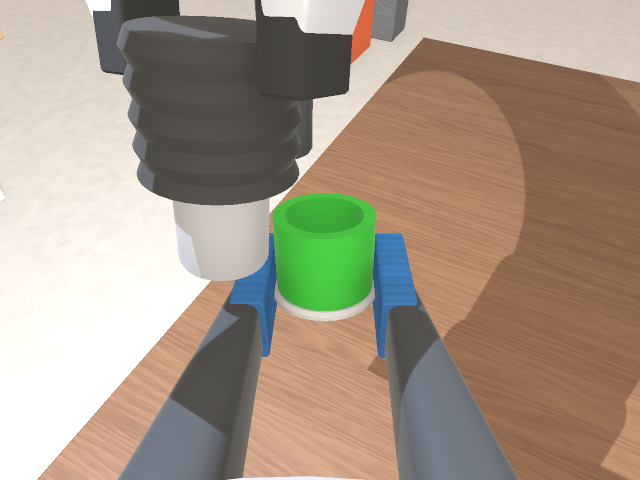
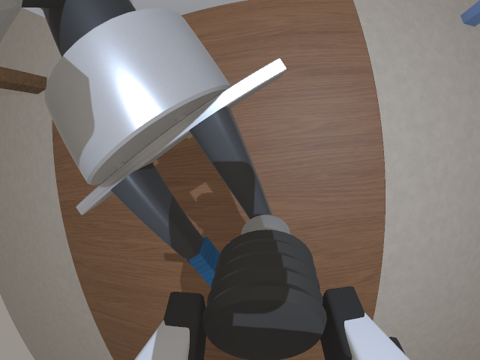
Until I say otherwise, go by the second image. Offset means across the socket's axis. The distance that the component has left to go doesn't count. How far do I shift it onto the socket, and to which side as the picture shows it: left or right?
9 mm to the left
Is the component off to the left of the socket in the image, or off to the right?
It's off to the right.
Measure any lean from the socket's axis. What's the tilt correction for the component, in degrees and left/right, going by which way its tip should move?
5° left
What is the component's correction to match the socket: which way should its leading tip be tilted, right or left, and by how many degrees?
Left, 5 degrees
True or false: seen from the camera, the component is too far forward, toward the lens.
True
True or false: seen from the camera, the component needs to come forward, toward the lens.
False
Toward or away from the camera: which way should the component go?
Away from the camera
